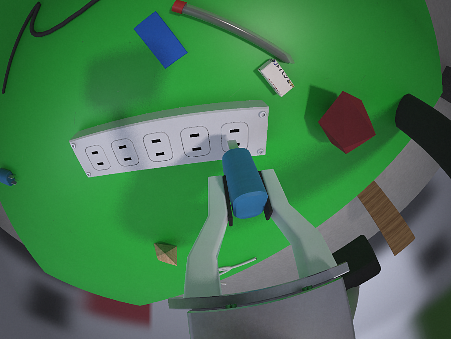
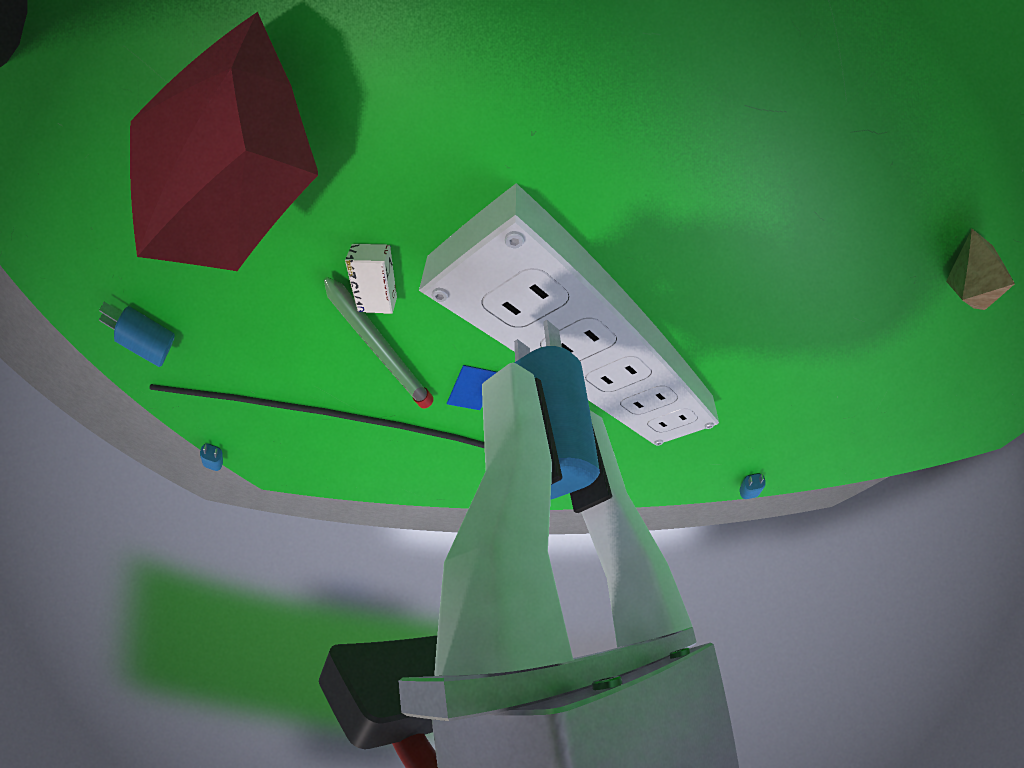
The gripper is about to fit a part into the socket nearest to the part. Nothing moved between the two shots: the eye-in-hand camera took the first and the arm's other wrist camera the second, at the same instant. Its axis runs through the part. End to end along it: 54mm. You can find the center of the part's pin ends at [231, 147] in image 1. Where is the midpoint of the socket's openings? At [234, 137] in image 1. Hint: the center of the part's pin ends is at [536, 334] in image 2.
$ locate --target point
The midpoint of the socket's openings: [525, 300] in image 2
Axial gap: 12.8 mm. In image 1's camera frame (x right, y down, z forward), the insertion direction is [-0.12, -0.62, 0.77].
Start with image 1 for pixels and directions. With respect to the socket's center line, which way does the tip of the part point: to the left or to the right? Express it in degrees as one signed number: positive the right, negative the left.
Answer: -1
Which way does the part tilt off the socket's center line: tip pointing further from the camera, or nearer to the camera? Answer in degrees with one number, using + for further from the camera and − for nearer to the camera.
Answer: -7
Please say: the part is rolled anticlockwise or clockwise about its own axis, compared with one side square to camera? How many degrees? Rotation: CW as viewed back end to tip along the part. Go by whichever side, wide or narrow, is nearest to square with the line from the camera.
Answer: 13° clockwise
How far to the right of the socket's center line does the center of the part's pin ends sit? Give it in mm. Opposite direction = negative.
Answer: -5
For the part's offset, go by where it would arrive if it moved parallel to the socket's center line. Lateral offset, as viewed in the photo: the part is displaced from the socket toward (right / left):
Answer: Left
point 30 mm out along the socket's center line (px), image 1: [242, 159]
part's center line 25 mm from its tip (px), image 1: [239, 171]
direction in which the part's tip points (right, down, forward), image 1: [-0.17, -0.70, 0.69]
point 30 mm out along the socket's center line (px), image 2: [525, 372]
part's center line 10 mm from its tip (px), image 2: [538, 357]
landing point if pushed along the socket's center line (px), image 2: [535, 306]
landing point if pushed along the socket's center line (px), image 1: [229, 139]
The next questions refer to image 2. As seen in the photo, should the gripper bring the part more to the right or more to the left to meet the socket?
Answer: It should bring it more to the left.
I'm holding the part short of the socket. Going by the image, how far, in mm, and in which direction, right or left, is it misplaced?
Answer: 4 mm, right
